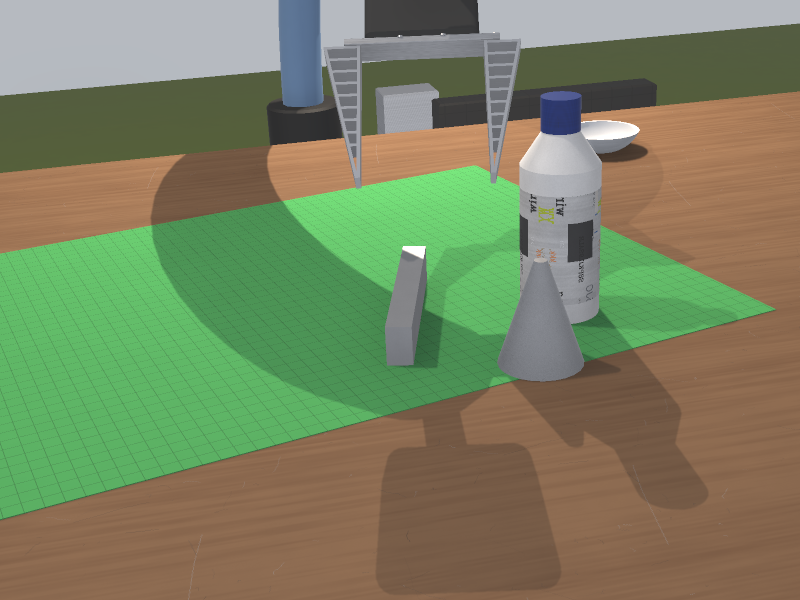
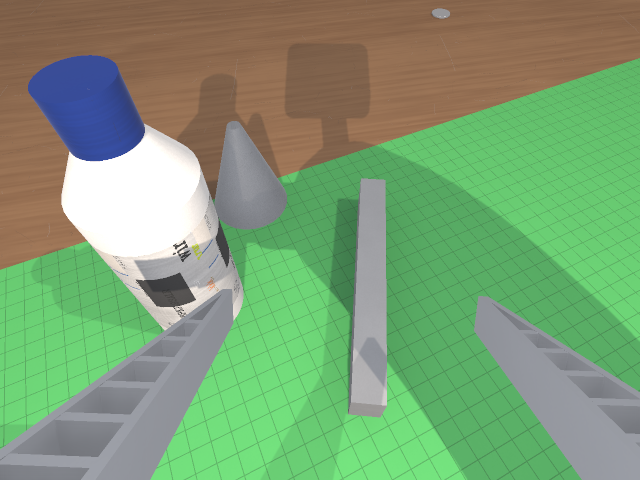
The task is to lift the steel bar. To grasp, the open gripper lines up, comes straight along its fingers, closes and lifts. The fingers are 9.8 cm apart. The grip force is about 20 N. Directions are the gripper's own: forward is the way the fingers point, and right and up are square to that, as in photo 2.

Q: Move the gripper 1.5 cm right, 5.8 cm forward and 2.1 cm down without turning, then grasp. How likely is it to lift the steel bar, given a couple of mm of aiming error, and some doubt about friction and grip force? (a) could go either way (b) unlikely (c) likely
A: a
